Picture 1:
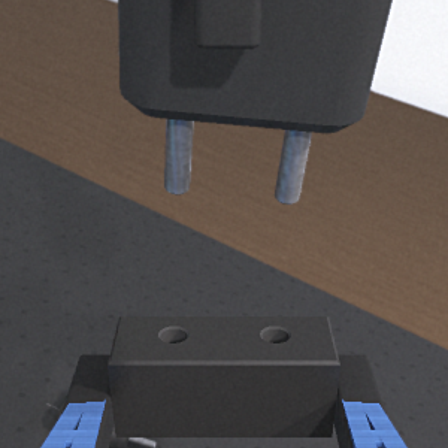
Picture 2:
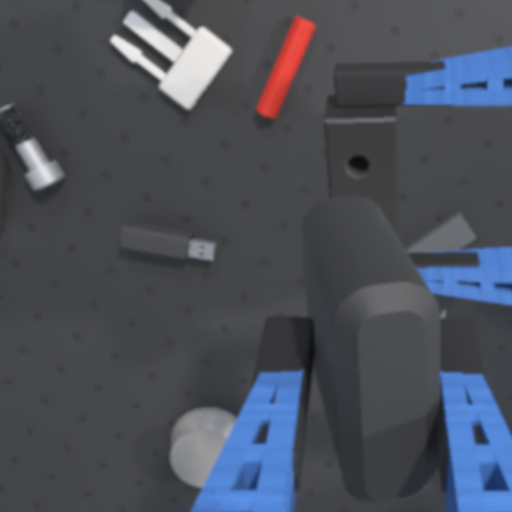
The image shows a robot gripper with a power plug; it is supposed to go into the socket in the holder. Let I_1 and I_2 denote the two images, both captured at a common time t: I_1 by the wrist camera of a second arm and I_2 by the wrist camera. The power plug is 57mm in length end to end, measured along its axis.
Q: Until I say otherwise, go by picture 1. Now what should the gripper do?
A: Swing the power plug's rear end 5° to the left and 12° away from the viewer, pivoting on its tip. Shift the power plug 1.2 mm to the left and 5.2 mm toward the viewer. Then push it straight in.

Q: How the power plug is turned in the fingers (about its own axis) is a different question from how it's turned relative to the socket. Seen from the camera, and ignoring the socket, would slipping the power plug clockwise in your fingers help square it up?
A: Yes

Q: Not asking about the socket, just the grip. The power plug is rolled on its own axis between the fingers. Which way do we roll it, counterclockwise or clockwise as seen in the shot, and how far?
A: Clockwise, 3°
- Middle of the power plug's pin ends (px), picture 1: [231, 194]
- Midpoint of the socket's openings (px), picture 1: [224, 334]
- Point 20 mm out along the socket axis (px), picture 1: [224, 236]
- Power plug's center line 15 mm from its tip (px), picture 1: [240, 113]
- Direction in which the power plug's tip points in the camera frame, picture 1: [-0.09, 0.70, 0.71]
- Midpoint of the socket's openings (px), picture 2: [359, 204]
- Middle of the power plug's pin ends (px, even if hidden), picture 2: [331, 254]
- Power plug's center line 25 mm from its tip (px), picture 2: [353, 310]
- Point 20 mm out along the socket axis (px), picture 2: [358, 246]
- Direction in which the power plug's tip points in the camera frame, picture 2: [-0.22, -0.43, 0.87]
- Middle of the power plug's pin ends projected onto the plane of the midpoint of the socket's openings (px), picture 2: [336, 200]
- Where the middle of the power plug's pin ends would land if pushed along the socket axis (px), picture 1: [230, 319]
